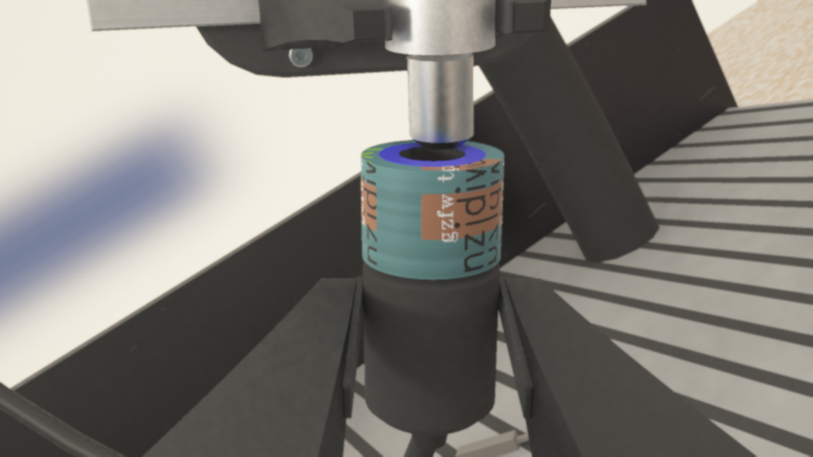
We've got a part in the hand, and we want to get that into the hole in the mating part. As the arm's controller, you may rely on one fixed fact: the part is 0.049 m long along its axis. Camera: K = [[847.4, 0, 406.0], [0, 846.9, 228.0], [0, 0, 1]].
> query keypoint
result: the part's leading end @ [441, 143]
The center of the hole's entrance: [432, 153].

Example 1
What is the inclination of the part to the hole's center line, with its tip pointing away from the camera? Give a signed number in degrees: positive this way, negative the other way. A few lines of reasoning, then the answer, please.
Tip at [441, 143]
10 mm back along its center line: [440, 74]
If it were straight, that would be at [442, 73]
The difference has a component of 0.5 px nearer to the camera
At about 0.96 px/mm, that's 0.5 / 0.96 = 0.5 mm
Its tail end leans asin(0.5 / 10) = 3° that way, so its tip points further from the camera
So: 3

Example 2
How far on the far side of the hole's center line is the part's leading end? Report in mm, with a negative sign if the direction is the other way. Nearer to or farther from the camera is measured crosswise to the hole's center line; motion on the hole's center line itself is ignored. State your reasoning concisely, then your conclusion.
Tip at [441, 143], hole at [432, 153]
Gap along the axis ≈ 0.7 mm
Pushed straight in, it lands at [441, 148]
Its miss has a component of 6.0 px further from the camera
Scale that way ≈ 1.55 px/mm
Offset = 6.0 / 1.55 = 3.9 mm
So: 3.9

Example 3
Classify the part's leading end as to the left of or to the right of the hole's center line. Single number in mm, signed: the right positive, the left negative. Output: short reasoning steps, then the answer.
Tip at [441, 143], hole at [432, 153]
Gap along the axis ≈ 0.7 mm
Pushed straight in, it lands at [441, 148]
Its miss has a component of 9.0 px to the right
Scale that way ≈ 7.01 px/mm
Offset = 9.0 / 7.01 = 1.3 mm
So: 1.3

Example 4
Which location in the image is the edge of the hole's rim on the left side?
[398, 153]

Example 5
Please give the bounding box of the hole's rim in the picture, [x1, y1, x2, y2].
[398, 146, 465, 161]

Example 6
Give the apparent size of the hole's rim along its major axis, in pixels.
67

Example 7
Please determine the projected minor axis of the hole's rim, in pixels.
15

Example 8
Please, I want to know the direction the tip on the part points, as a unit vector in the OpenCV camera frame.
[0.03, 0.93, 0.36]

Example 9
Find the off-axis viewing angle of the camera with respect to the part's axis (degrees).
75

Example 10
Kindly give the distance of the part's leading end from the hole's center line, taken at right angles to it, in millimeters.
4.1
